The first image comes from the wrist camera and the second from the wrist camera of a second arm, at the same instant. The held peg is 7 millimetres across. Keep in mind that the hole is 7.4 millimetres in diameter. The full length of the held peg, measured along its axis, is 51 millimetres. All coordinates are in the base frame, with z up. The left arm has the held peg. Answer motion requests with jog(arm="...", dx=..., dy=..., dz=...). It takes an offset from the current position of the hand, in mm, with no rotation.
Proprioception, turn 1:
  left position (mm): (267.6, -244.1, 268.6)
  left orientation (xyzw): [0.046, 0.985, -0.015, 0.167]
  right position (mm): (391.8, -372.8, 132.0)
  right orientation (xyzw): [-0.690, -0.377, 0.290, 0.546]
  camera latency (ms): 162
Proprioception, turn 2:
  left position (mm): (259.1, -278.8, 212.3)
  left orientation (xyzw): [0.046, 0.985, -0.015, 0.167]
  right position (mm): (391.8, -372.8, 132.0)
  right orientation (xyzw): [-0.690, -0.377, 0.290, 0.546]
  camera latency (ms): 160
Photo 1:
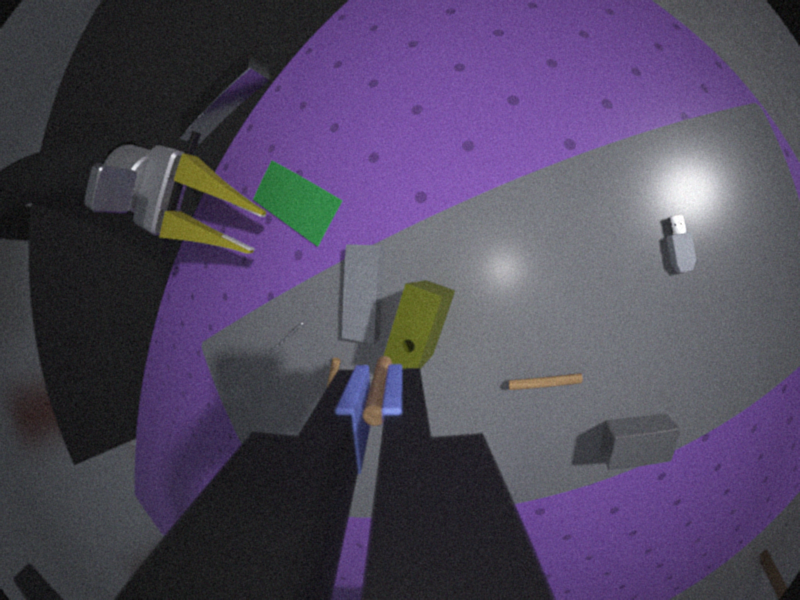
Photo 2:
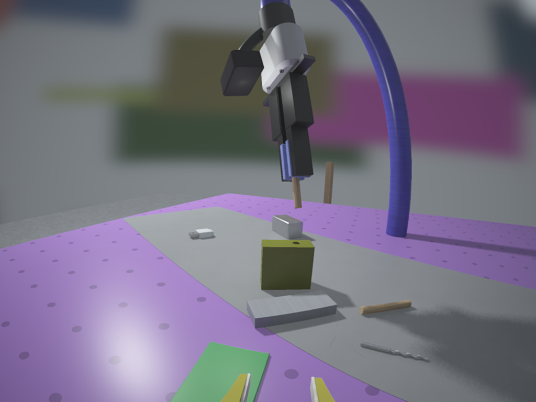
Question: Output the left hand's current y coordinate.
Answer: -278.8 mm
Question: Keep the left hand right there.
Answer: jog(arm="left", dx=0.0, dy=0.0, dz=0.0)
